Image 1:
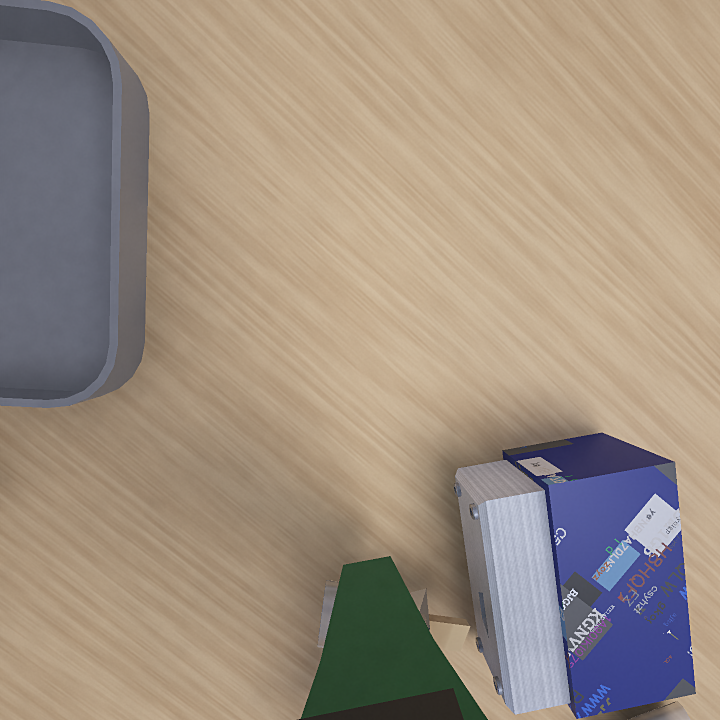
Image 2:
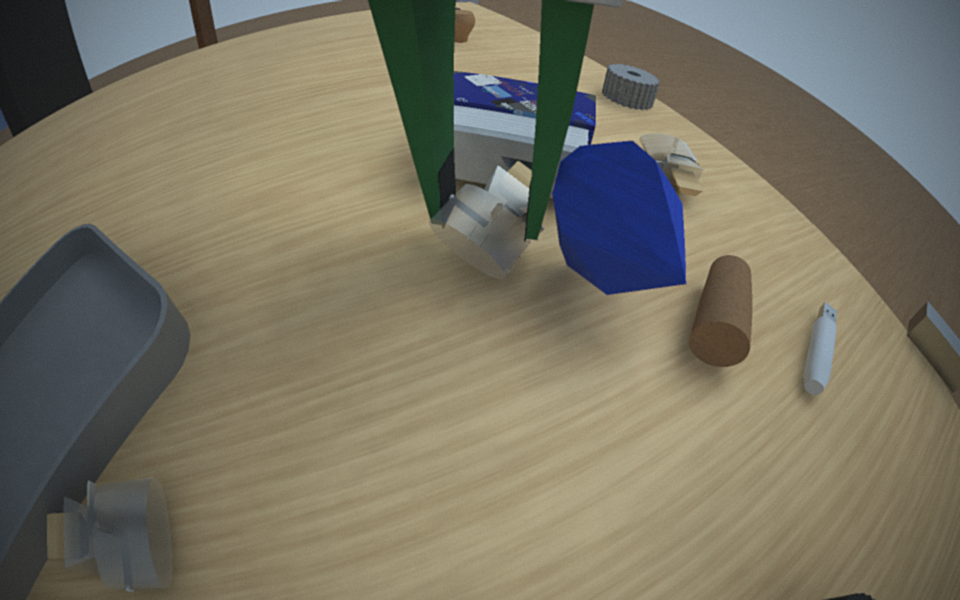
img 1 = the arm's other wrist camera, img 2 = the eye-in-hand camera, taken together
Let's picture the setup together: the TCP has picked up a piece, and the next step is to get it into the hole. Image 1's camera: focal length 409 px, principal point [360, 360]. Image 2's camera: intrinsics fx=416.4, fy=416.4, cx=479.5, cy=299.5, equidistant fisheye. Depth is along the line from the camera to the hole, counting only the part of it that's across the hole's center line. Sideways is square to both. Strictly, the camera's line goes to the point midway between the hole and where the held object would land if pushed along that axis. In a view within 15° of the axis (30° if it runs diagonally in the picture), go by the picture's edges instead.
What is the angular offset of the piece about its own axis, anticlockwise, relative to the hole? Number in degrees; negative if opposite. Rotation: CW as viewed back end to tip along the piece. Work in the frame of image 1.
-21
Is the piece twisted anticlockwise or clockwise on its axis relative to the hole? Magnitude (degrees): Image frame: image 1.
21° clockwise
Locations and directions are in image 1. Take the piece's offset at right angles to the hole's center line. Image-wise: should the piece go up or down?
Up
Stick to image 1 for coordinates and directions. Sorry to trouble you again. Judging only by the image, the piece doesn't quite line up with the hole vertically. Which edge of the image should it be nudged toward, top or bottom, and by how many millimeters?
Top, 5.3 mm
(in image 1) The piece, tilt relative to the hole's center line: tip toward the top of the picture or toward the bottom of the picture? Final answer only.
down
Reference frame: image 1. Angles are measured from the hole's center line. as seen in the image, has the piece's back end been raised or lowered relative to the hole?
it's been raised.
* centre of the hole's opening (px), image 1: [483, 610]
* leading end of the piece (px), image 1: [464, 633]
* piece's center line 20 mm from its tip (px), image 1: [406, 625]
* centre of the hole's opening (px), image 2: [519, 164]
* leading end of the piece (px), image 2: [530, 174]
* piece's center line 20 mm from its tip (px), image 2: [507, 201]
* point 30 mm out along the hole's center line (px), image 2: [505, 205]
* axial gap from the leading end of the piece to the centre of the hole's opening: 0.0078 m
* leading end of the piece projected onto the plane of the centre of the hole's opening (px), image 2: [533, 164]
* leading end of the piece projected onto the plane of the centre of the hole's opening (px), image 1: [486, 628]
